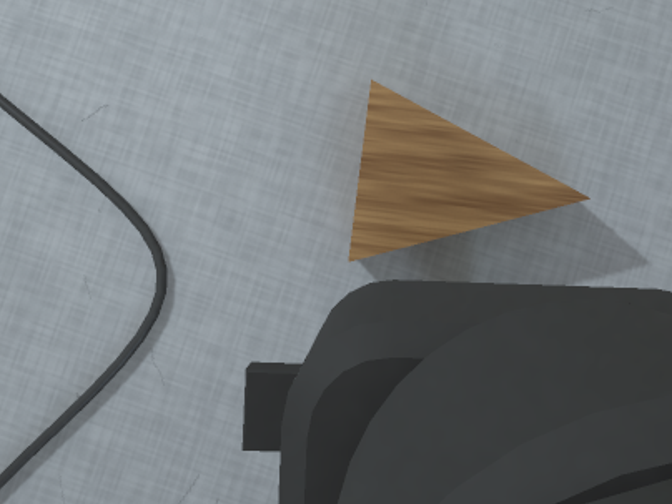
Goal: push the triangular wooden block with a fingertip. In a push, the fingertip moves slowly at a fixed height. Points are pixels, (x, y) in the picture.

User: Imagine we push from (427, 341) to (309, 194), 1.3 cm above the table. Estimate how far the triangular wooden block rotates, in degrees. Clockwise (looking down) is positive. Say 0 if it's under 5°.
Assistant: 41
